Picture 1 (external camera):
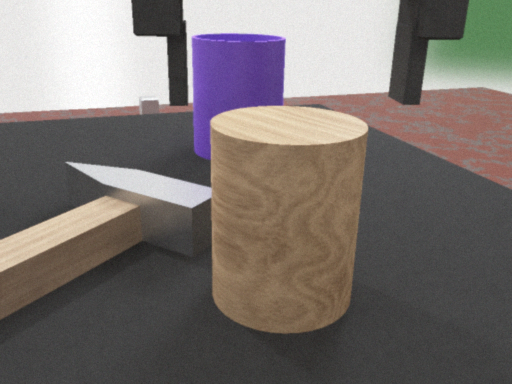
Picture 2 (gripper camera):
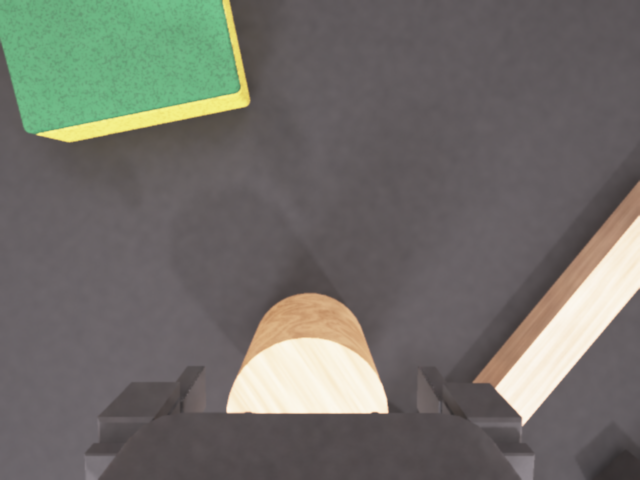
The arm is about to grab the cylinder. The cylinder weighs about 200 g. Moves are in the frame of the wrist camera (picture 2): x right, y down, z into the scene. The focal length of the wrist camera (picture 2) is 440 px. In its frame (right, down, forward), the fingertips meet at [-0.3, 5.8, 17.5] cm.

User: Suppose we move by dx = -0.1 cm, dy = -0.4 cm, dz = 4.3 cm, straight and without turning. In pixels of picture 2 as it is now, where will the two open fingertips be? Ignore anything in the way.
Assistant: [227, 348] and [396, 349]

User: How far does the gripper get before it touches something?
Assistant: All the way

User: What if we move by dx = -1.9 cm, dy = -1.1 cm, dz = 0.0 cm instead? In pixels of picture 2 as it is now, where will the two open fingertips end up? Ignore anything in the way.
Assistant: [157, 359] and [369, 360]

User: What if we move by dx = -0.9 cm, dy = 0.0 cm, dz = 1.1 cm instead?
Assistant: [191, 378] and [390, 378]

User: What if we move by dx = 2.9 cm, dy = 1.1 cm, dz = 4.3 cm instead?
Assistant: [287, 379] and [456, 380]

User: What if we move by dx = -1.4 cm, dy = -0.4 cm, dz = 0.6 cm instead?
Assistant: [176, 371] and [380, 371]

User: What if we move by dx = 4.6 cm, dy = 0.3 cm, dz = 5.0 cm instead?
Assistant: [320, 360] and [484, 361]

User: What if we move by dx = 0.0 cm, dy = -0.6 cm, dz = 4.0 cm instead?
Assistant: [226, 346] and [399, 346]

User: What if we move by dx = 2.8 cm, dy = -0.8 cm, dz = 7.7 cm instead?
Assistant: [290, 326] and [436, 327]

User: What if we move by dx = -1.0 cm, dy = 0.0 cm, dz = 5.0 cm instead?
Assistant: [212, 353] and [376, 354]
